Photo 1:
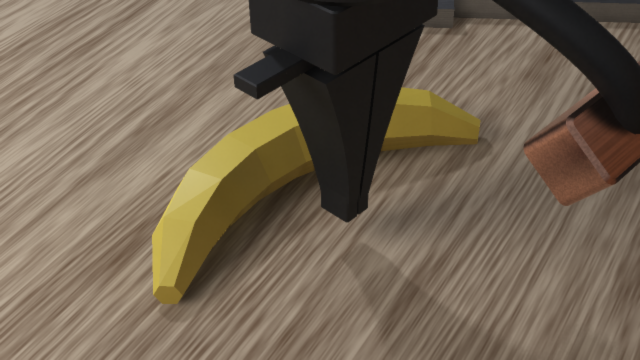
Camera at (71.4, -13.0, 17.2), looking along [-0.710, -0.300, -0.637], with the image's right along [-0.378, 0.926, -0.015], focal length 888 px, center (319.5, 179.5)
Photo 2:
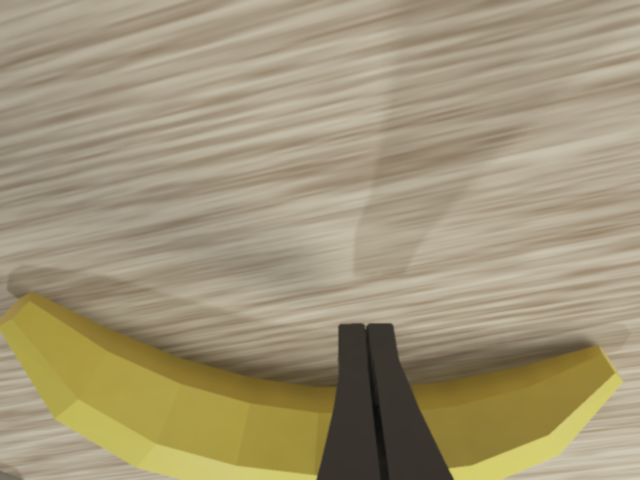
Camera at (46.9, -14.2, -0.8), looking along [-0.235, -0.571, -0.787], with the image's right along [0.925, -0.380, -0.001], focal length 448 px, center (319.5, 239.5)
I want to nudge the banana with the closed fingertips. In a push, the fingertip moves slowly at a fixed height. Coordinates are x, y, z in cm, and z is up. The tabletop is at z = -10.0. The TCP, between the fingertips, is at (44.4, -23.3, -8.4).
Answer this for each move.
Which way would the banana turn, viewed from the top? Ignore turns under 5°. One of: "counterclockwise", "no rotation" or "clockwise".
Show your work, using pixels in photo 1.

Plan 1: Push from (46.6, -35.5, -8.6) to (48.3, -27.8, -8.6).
Center of mass: (296, 156)
Path: (80, 177) to (211, 243)
Looking along the push, its line passes 6.8 cm right of the center of mass.
Pushing on the right turns it counterclockwise.
Answer: counterclockwise
